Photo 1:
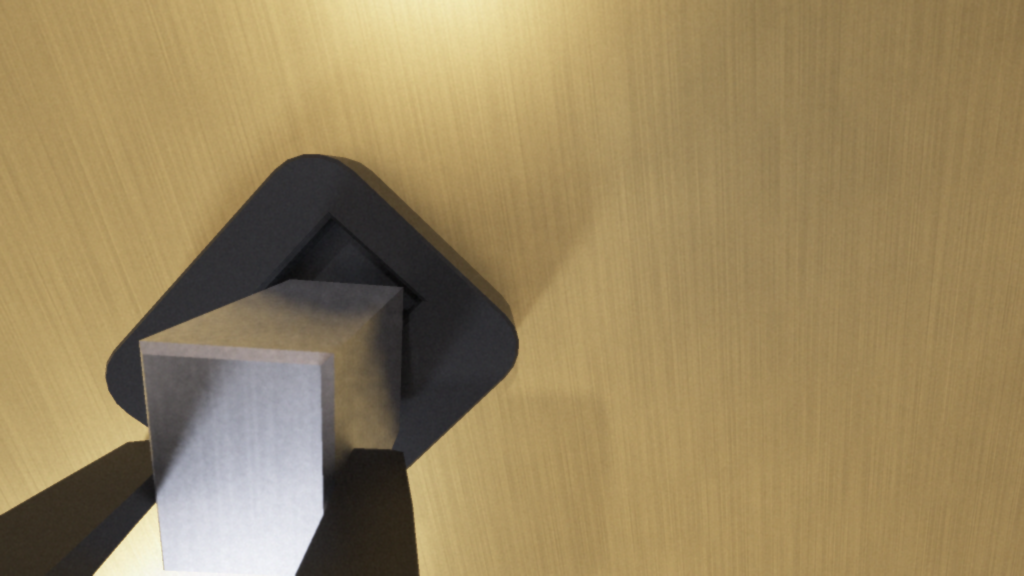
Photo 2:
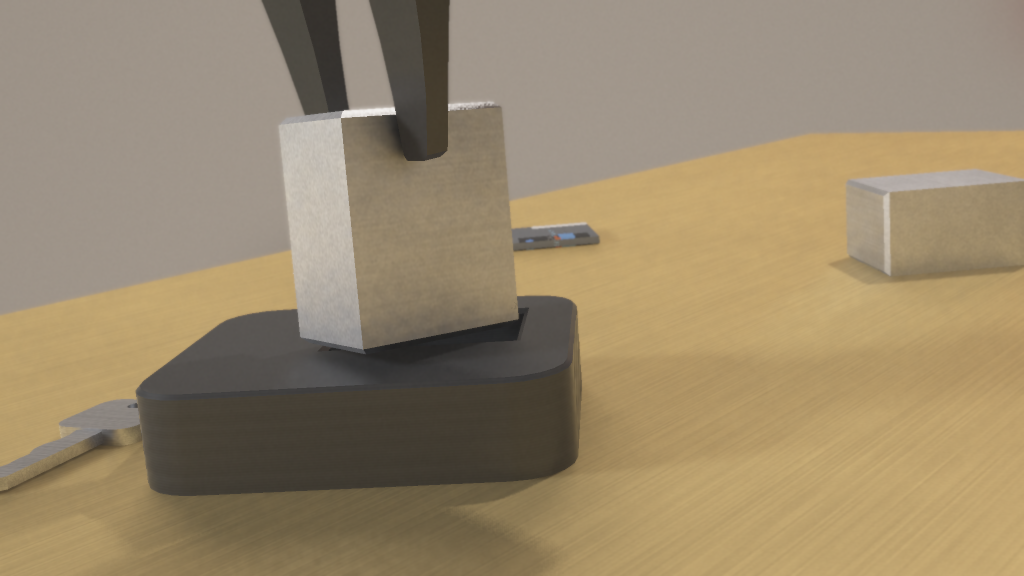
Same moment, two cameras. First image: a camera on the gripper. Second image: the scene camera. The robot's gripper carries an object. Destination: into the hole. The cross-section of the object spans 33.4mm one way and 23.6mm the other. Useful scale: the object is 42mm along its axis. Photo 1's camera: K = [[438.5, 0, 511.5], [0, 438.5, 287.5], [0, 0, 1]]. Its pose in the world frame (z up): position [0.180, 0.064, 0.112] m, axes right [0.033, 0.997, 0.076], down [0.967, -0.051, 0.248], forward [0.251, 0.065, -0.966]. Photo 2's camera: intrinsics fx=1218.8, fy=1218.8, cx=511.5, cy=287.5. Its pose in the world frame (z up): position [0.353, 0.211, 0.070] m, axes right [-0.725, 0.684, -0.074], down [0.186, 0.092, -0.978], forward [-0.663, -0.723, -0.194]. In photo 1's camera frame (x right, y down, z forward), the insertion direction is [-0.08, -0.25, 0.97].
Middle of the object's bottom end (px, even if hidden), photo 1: [349, 355]
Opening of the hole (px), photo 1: [322, 318]
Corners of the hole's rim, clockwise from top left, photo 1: [329, 218], [422, 302], [315, 408], [220, 335]
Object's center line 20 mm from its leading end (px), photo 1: [310, 396]
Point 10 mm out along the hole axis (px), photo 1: [304, 334]
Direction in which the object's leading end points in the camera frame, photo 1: [-0.02, -0.21, 0.98]
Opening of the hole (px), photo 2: [428, 328]
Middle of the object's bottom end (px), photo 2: [410, 334]
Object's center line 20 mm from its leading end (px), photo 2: [400, 228]
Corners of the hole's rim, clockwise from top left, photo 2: [351, 318], [524, 308], [515, 339], [324, 349]
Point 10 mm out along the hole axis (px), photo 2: [424, 278]
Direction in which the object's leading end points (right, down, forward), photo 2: [0.08, 0.99, 0.13]
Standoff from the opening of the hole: 1 mm
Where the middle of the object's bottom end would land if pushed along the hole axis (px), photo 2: [410, 341]
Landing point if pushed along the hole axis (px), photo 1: [350, 353]
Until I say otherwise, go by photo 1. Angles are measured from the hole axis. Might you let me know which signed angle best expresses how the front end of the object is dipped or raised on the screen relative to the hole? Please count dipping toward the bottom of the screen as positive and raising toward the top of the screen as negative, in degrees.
+2°
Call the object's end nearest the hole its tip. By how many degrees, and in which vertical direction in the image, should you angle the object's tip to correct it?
2° up
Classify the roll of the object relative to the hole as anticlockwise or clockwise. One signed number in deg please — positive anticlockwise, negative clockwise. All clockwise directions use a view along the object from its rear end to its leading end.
41
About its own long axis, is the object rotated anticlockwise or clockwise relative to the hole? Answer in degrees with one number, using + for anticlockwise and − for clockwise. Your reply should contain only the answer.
41
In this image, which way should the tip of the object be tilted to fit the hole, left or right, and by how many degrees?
Left, 3 degrees
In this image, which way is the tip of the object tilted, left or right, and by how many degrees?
Right, 3 degrees
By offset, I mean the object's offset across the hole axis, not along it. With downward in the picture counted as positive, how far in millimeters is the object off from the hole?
+8 mm
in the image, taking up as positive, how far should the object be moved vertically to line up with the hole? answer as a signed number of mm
+8 mm
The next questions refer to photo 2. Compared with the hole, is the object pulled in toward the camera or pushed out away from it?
Pulled in
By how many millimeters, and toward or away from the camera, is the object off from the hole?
9 mm toward the camera.
